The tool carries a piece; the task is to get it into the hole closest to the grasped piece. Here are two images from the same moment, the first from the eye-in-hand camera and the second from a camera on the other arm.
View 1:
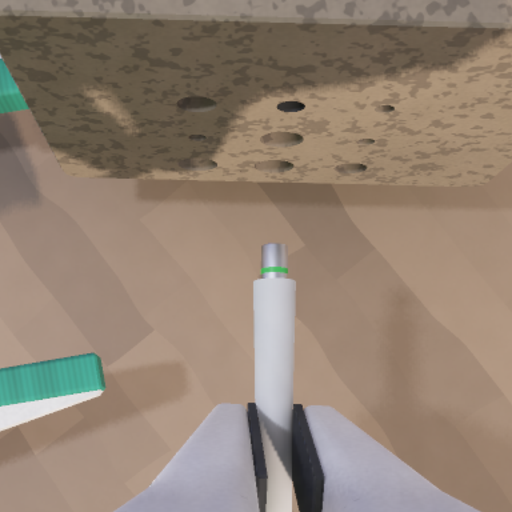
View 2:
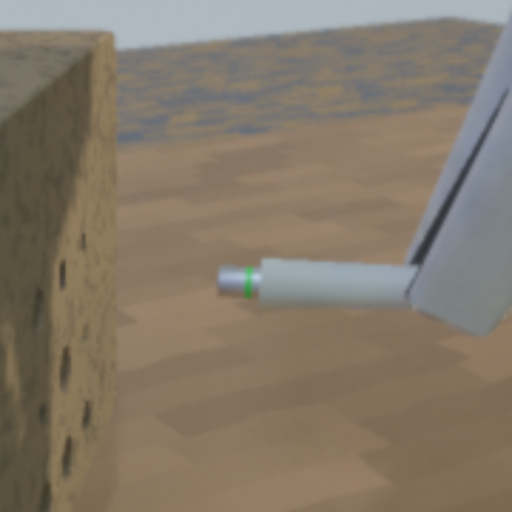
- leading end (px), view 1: (274, 246)
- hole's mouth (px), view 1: (290, 106)
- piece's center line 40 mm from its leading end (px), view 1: (273, 508)
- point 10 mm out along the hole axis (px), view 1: (289, 170)
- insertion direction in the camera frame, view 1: [0.02, -1.00, 0.03]
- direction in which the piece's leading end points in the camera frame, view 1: [0.01, -1.00, 0.05]
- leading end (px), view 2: (219, 281)
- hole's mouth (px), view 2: (62, 274)
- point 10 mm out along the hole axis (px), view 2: (133, 278)
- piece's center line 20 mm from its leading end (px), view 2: (371, 287)
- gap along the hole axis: 22.1 mm
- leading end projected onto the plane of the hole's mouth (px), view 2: (59, 273)
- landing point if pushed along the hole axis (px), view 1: (277, 104)

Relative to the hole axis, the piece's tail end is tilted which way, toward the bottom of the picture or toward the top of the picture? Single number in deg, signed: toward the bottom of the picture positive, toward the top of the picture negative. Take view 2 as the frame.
-1

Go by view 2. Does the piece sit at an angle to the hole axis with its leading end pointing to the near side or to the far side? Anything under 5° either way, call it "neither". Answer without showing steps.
neither

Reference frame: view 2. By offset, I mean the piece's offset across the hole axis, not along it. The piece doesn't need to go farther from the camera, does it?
Yes, it does.
